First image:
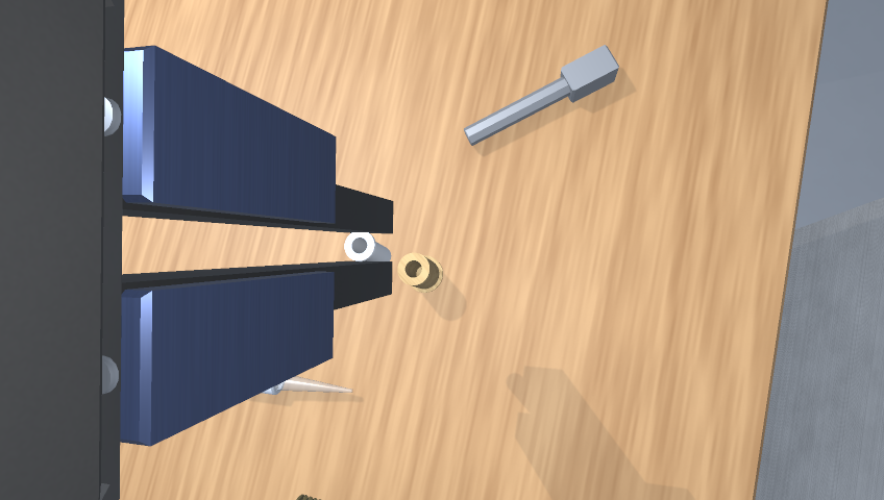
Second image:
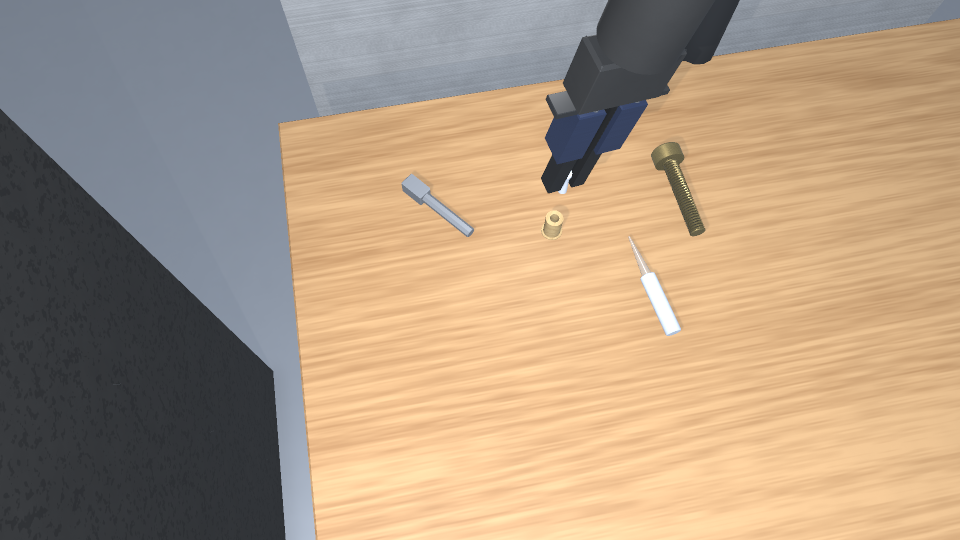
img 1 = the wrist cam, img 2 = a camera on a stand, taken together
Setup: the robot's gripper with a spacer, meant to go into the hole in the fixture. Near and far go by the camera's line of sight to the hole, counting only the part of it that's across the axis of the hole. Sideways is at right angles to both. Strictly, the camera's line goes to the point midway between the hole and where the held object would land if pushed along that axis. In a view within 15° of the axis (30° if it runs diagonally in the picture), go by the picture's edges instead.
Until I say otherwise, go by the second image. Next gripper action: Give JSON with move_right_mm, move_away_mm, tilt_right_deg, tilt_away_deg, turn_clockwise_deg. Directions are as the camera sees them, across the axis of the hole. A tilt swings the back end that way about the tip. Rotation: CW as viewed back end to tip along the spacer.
{"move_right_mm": -0.6, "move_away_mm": -0.4, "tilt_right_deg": 1, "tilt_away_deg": -1, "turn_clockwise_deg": 0}

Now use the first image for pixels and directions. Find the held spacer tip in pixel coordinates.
[381, 256]

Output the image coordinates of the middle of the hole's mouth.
[413, 269]

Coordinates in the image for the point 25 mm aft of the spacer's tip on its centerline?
[361, 246]

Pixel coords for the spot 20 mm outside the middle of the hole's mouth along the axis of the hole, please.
[403, 264]

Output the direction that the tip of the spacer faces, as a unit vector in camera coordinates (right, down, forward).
[0.17, 0.15, 0.97]

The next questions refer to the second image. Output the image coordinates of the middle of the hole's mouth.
[554, 218]

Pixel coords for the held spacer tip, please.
[562, 190]

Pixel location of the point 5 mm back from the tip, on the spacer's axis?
[562, 187]

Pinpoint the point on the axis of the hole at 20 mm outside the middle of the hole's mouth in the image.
[557, 208]

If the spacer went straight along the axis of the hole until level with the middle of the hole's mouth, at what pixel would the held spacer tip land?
[555, 217]

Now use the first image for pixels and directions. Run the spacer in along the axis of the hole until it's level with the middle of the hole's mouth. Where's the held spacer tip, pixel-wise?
[413, 270]

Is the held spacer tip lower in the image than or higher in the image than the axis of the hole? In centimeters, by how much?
Lower, 0.07 cm
